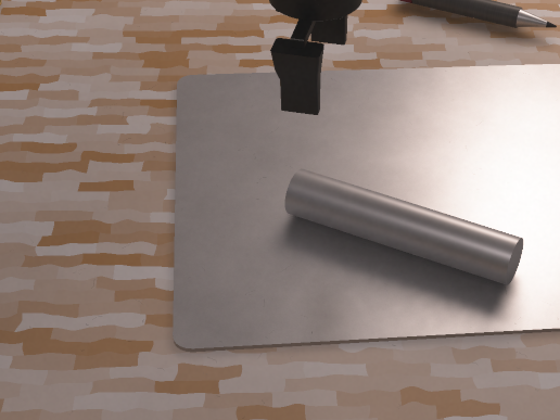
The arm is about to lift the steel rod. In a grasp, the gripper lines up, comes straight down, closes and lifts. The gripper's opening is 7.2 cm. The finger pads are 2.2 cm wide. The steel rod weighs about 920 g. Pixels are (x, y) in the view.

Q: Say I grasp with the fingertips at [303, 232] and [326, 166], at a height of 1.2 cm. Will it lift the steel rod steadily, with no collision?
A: No.
